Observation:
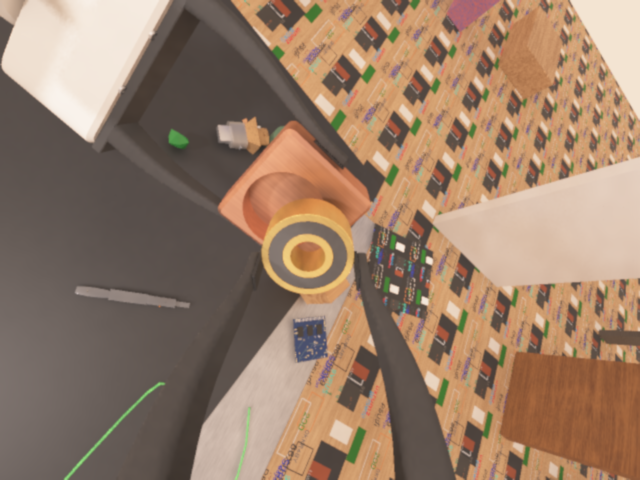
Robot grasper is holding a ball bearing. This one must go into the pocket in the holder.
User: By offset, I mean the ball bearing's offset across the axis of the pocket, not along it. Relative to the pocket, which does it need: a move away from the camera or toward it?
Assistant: toward
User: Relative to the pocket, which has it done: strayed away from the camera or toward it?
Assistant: away
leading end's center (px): [309, 237]
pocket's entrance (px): [283, 211]
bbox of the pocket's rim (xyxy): [242, 172, 324, 246]
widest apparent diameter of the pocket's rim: 83 px
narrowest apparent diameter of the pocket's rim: 74 px
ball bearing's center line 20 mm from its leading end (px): [307, 256]
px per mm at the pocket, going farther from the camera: 1.6
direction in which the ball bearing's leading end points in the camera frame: [0.02, -0.47, 0.88]
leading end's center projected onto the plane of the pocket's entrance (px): [310, 227]
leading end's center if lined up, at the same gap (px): [281, 221]
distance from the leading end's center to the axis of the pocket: 18.3 mm
